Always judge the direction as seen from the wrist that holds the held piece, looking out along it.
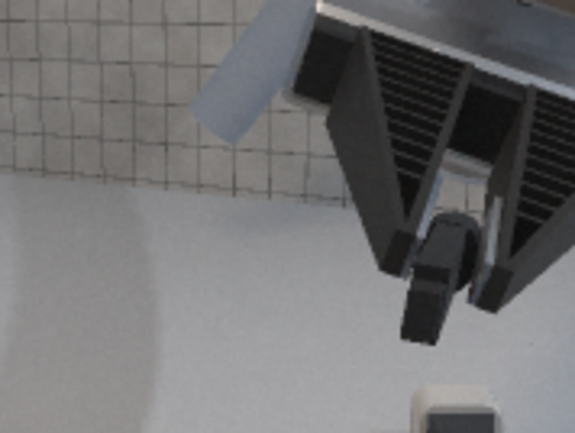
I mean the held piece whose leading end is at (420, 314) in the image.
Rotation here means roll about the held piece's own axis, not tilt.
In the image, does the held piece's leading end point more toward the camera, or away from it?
Toward

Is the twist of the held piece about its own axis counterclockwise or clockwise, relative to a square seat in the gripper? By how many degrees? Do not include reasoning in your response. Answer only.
12° clockwise

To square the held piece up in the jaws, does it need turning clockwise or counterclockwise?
Counterclockwise
